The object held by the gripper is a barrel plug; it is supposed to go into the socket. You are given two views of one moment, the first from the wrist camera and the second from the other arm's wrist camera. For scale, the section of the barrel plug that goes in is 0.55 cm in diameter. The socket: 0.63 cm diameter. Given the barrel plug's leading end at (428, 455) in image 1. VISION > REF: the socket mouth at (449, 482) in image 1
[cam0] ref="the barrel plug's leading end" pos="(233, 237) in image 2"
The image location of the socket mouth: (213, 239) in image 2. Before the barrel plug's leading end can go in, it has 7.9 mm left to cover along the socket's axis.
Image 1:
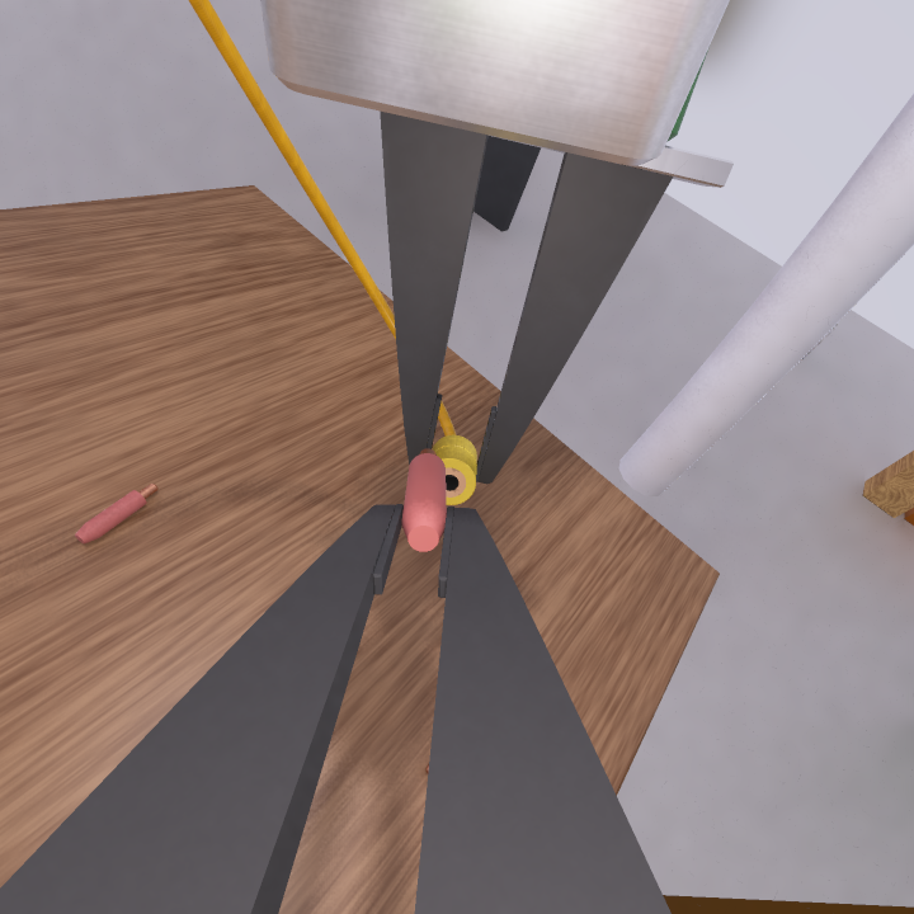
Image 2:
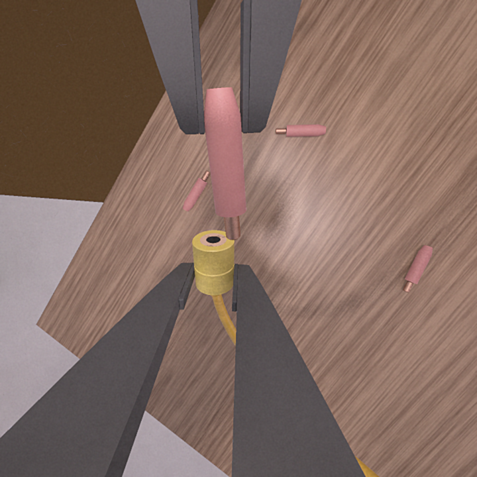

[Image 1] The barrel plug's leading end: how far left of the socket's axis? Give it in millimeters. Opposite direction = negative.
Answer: 9.0
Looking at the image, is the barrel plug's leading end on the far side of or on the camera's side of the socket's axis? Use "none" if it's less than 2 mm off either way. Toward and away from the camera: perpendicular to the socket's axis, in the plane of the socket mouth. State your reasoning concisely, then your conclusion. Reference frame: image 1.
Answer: Image 1: tip at (428, 455), socket at (449, 482)
Image 2: tip at (233, 237), socket at (213, 239)
Let g be the gap along the axis, d the offset away from image 1's camera, and s the offset to the right in image 1
s ≈ -9.0 mm
In image 1 it looks -7.5 mm out along the axis: 0.44 g + 0.9 d + 0.05 s = -7.5
In image 2 it looks 0.5 mm out along the axis: 0.86 g + 0.5 d + 0.06 s = 0.5
Solving: g = 8.1 mm, d = -11.8 mm
So: Camera's side
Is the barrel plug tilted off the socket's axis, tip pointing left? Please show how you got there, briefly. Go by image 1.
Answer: Tip at (428, 455)
30 mm back along its center line: (425, 500)
If it were straight, that would be at (415, 498)
The difference has a component of 10.1 px right
At about 3.81 px/mm, that's 10.1 / 3.81 = 2.7 mm
Its rear end leans asin(2.7 / 30) = 5° that way, so its tip points left
So: Yes
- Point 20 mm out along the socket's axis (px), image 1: (445, 511)
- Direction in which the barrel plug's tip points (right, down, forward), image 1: [-0.03, -0.40, 0.92]
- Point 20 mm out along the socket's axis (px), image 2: (211, 195)
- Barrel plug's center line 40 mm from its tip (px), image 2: (222, 120)
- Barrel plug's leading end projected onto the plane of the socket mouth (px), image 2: (233, 255)
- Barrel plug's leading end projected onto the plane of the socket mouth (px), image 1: (430, 446)
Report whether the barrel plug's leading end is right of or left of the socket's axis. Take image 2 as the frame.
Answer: Right
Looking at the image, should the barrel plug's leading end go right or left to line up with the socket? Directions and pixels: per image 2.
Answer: Left
